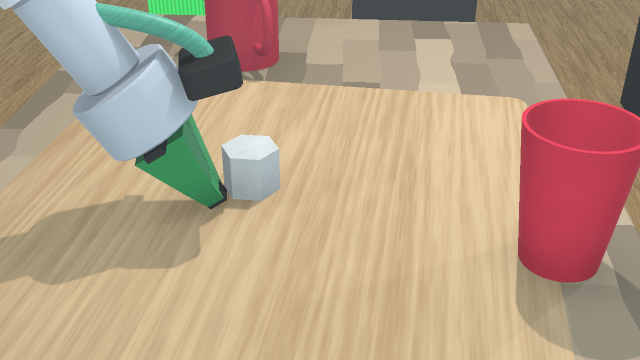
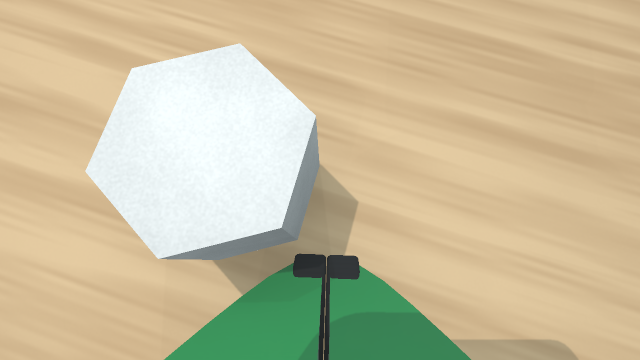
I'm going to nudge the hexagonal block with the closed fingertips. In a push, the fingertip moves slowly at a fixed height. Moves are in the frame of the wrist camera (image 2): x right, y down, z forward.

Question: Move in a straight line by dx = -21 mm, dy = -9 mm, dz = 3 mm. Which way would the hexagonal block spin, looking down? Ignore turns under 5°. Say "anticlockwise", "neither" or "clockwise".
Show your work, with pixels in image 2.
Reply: The push goes from [325, 280] to [251, 243].
In image 2, it goes mostly left.
The center of mass is at [228, 167]. Projected to the push's height, it's at [240, 179].
The push's line passes below the center of mass.
Pushing left, below the center of mass, turns it clockwise.
Answer: clockwise

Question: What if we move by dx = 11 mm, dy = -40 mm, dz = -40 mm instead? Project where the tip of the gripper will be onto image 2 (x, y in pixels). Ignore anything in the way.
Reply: [399, 96]

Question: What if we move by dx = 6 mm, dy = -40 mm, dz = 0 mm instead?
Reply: [346, 133]

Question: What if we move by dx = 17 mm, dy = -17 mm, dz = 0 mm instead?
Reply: [389, 219]

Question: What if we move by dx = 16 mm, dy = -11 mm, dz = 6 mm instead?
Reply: [380, 237]
